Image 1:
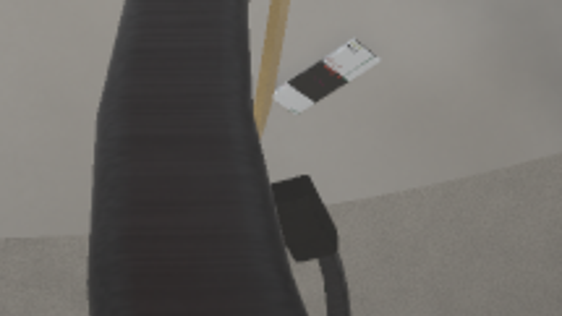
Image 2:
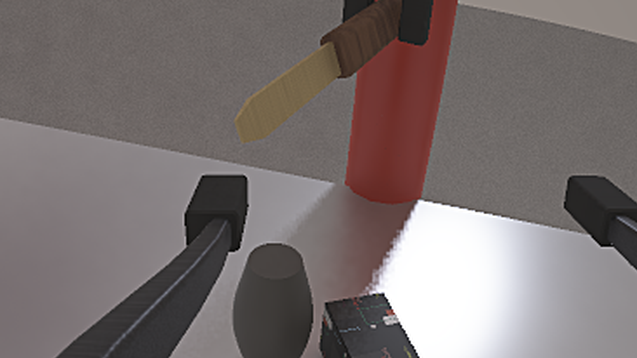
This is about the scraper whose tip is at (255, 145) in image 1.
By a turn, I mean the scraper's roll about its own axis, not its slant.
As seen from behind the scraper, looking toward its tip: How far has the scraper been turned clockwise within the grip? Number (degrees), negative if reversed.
21.2

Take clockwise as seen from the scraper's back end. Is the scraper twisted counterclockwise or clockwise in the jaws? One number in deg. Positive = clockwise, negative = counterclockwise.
21.2

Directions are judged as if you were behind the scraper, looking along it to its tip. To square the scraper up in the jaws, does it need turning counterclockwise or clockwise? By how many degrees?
Counterclockwise, 21.2°
